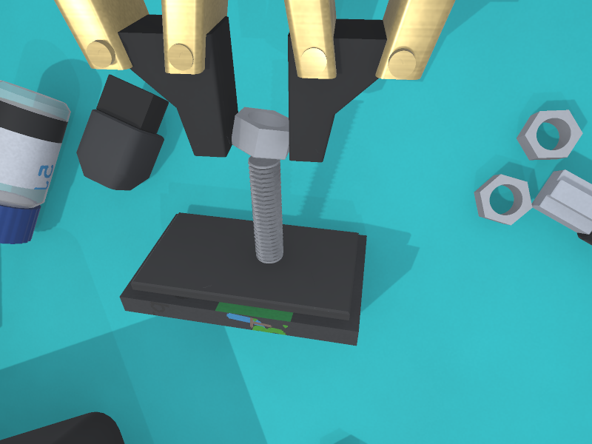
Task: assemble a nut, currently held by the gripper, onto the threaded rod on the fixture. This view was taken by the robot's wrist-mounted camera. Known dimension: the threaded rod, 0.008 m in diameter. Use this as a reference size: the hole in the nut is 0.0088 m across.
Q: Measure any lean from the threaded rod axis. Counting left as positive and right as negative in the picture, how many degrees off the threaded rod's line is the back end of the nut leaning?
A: -14°
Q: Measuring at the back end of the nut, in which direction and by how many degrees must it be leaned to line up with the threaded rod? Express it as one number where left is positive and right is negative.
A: +14°
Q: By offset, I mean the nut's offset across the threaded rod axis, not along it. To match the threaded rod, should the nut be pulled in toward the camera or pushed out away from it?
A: Pushed out
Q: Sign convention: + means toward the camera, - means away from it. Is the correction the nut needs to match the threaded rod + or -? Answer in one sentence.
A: The correction is -.
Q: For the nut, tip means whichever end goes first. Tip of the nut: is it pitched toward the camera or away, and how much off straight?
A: Toward, 5°
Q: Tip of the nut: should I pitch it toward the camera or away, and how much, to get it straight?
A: Away, 5°
